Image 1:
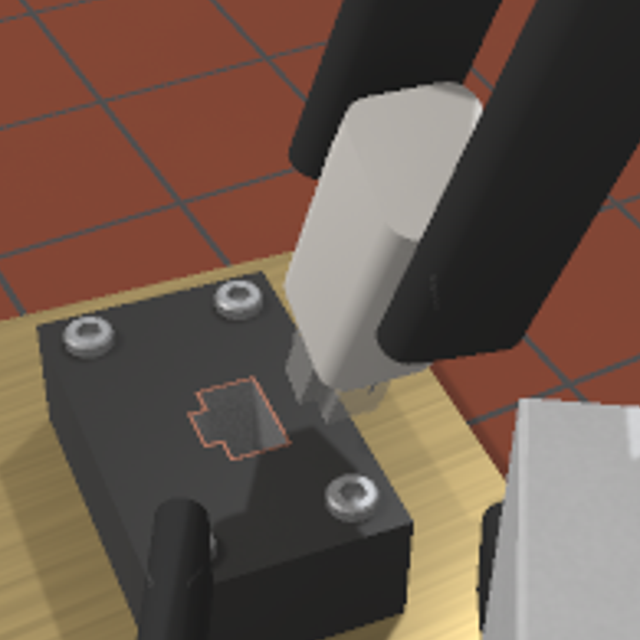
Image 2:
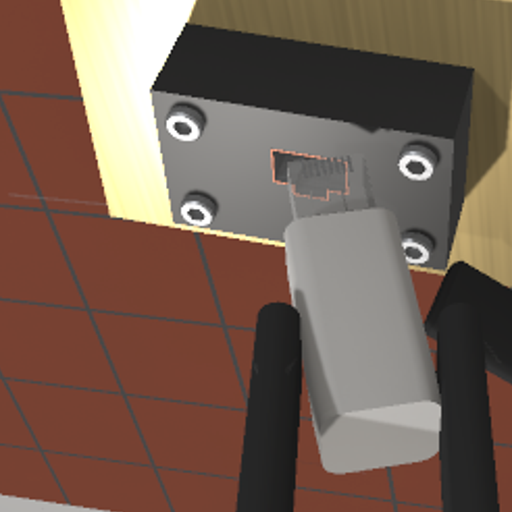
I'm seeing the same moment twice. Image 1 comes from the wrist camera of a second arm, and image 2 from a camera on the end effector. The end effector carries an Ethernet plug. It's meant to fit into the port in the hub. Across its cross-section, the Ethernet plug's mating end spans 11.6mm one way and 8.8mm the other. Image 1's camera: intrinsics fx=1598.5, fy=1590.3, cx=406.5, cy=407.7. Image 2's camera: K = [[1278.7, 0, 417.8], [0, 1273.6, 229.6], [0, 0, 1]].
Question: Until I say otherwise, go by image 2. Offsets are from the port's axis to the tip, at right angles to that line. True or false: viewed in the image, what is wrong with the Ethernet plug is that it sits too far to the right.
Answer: True
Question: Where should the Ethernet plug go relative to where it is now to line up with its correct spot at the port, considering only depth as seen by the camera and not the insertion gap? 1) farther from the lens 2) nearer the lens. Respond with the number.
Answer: 1
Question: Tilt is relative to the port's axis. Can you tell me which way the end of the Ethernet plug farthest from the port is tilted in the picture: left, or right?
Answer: Right
